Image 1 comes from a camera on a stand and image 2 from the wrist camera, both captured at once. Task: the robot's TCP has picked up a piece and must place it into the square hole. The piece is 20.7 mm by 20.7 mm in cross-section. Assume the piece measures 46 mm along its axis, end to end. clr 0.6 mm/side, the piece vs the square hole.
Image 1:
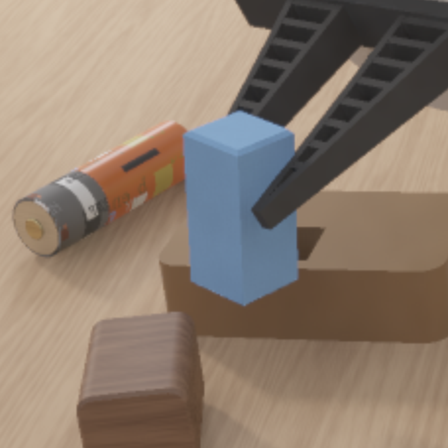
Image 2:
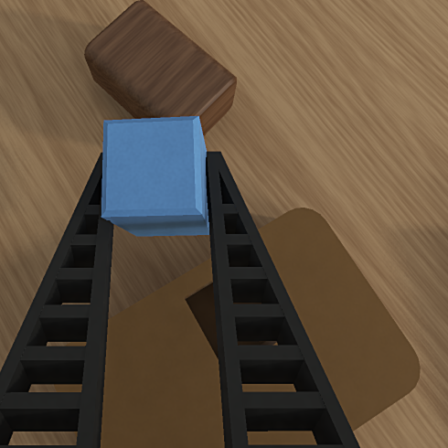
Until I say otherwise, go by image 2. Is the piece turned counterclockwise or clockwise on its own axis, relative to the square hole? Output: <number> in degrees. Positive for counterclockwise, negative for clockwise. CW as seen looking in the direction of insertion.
-29

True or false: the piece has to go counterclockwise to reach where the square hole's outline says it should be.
True.

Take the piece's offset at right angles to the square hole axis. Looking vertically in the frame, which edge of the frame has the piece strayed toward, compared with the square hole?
The top edge

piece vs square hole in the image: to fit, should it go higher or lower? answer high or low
low

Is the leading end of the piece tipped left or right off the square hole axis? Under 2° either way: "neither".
right

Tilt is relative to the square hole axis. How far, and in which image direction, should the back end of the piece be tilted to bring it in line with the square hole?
5° to the right

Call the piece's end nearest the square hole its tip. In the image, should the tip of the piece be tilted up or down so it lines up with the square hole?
down

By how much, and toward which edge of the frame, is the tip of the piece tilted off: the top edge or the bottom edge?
3° toward the top edge
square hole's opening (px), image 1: (281, 242)
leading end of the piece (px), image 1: (244, 283)
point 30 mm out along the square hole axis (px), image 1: (269, 148)
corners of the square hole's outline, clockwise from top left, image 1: (256, 226), (326, 227), (307, 260), (234, 258)
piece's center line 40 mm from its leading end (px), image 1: (239, 150)
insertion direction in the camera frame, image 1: [0.06, 0.89, 0.46]
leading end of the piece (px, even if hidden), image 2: (173, 198)
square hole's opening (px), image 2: (239, 313)
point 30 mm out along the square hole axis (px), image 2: (250, 311)
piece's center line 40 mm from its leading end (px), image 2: (154, 170)
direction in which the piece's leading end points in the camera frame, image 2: [0.13, 0.32, 0.94]
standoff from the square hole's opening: 4.6 mm
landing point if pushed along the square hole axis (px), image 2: (174, 201)
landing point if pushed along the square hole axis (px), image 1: (246, 298)

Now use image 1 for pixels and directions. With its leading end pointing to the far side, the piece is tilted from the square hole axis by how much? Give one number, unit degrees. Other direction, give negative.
2

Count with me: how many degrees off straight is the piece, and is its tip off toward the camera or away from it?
2 degrees, away from the camera.

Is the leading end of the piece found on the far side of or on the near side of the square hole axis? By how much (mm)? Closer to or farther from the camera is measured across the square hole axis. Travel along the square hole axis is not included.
near side, 32.9 mm

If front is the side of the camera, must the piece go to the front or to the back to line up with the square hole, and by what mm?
To the back, 32.9 mm.
